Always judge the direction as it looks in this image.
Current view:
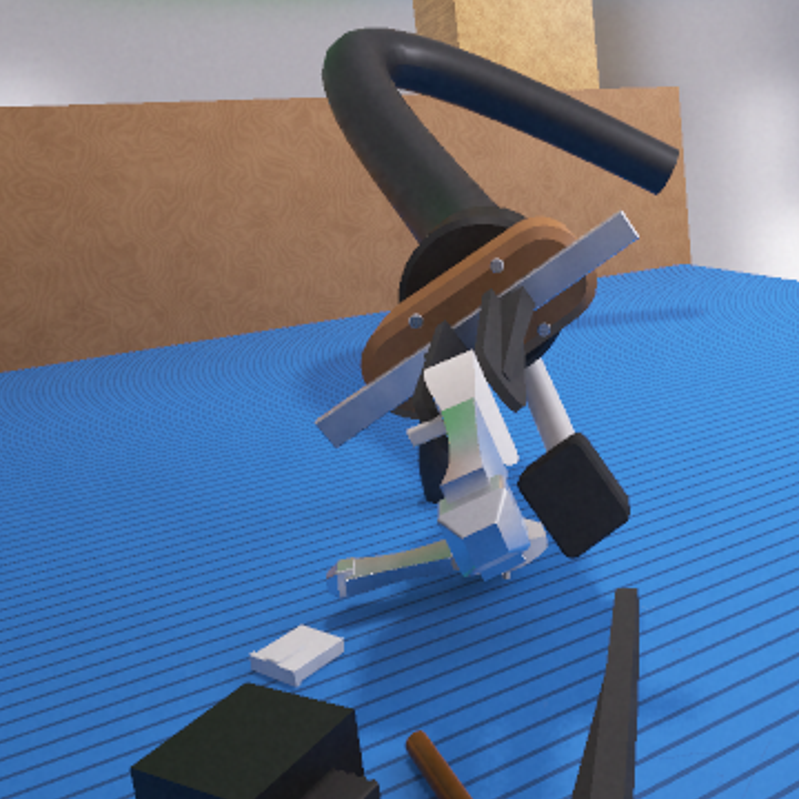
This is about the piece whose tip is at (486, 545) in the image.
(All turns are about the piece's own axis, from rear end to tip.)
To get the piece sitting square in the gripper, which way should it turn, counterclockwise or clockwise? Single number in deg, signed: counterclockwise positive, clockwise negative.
13

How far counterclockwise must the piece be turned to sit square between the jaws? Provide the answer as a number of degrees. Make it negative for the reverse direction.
13
